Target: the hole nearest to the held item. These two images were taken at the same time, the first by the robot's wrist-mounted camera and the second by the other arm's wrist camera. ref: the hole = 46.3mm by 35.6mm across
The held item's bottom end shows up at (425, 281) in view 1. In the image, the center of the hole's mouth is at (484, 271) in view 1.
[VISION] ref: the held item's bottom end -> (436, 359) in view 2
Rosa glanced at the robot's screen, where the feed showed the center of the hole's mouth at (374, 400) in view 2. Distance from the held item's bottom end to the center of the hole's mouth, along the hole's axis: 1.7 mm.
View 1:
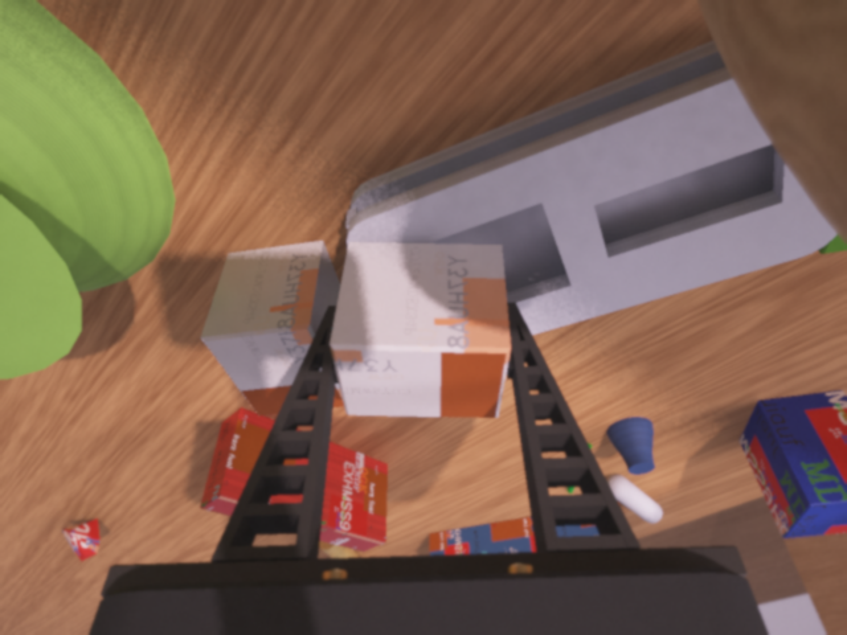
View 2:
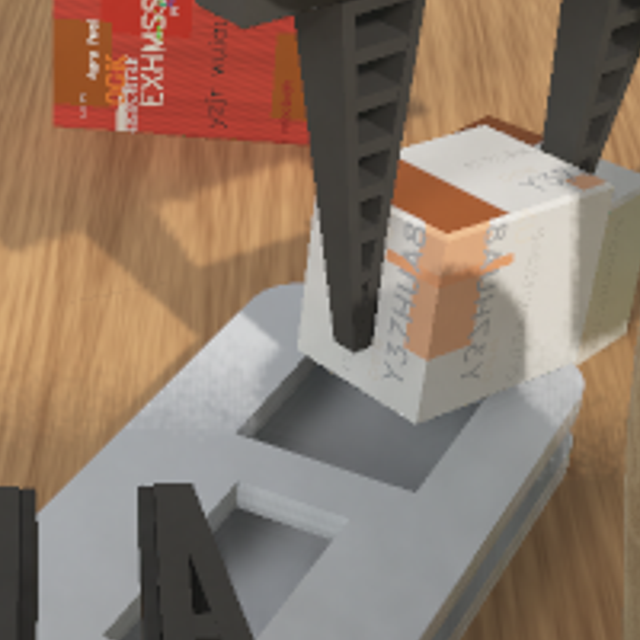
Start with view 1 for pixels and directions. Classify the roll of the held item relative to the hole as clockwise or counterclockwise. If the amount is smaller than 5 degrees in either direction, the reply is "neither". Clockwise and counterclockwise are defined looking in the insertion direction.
Clockwise
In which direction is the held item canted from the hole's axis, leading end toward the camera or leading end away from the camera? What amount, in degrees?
Toward, 1.0 degrees
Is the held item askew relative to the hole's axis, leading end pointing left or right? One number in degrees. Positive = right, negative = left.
3.3
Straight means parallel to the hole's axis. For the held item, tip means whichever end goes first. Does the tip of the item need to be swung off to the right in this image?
No.
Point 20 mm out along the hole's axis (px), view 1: (490, 320)
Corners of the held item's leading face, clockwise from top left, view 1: (352, 242), (498, 245), (489, 315), (363, 312)
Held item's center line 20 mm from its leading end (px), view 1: (423, 332)
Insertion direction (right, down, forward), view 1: [-0.03, -0.74, 0.67]
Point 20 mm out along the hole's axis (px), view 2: (385, 309)
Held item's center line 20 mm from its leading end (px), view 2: (452, 266)
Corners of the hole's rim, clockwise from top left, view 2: (338, 320), (506, 370), (415, 493), (234, 433)
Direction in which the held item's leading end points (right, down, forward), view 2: [-0.05, 0.82, 0.56]
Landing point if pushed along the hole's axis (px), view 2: (435, 366)
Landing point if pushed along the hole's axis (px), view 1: (425, 277)
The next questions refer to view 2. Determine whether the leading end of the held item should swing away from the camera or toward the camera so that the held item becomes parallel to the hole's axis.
Away
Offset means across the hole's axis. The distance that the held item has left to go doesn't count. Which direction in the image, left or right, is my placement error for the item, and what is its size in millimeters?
Right, 11 mm
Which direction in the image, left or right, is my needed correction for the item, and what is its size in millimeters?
Left, 11 mm
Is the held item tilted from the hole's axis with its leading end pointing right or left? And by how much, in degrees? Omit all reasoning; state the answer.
Left, 1.2 degrees
